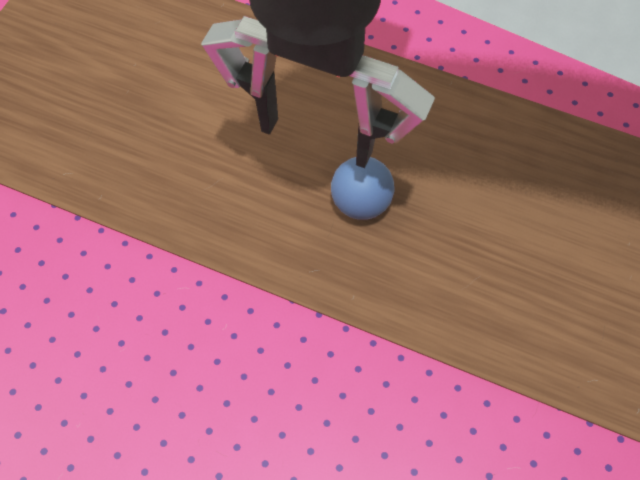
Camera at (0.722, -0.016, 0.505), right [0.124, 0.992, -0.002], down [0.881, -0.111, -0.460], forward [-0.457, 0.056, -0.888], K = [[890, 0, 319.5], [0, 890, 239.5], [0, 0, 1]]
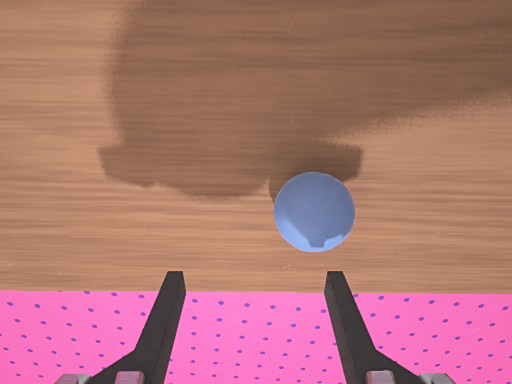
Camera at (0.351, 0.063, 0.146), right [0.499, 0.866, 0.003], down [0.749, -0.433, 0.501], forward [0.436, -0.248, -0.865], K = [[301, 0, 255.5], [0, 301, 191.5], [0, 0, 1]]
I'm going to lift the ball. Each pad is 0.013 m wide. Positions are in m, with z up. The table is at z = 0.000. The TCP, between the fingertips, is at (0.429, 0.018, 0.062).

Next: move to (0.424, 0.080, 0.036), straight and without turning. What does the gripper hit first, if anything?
Nothing

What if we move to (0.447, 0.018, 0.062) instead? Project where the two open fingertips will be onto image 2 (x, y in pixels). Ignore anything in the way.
(210, 309) and (342, 309)

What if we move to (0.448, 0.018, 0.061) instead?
(212, 308) and (342, 308)

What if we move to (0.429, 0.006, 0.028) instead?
(178, 239) and (289, 239)

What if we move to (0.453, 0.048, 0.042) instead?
(277, 258) and (397, 258)

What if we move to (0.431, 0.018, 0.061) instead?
(188, 284) and (327, 284)

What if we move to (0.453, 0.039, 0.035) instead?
(260, 254) and (373, 254)

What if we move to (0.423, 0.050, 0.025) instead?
(248, 188) and (366, 188)

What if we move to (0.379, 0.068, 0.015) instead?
(233, 78) and (366, 78)
